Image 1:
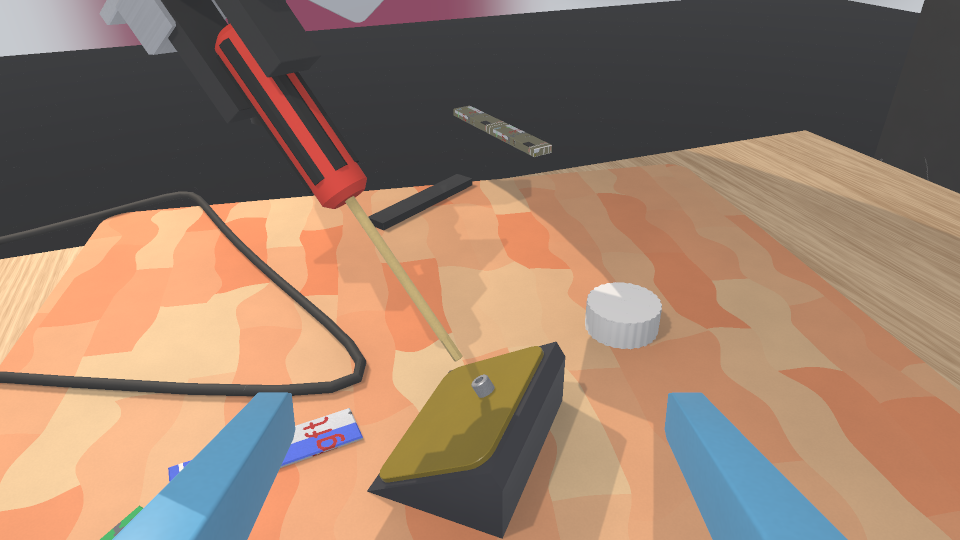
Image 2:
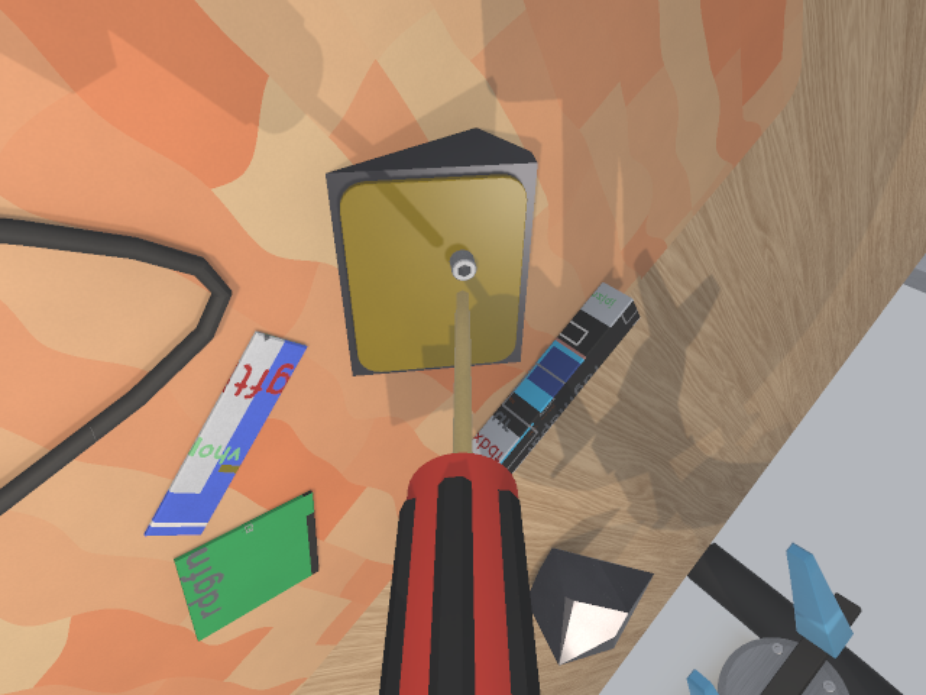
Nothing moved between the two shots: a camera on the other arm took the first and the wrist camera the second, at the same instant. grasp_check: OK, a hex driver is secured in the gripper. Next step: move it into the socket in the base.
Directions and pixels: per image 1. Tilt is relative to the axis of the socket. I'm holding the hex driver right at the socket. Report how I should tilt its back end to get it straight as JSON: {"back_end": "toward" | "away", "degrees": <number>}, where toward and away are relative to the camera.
{"back_end": "toward", "degrees": 11}
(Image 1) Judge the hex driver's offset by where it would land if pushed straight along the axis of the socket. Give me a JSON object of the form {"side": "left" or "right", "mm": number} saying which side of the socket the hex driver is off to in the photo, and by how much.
{"side": "left", "mm": 2.1}
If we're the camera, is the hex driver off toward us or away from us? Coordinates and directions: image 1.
away from us
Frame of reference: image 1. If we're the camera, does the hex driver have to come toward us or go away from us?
toward us
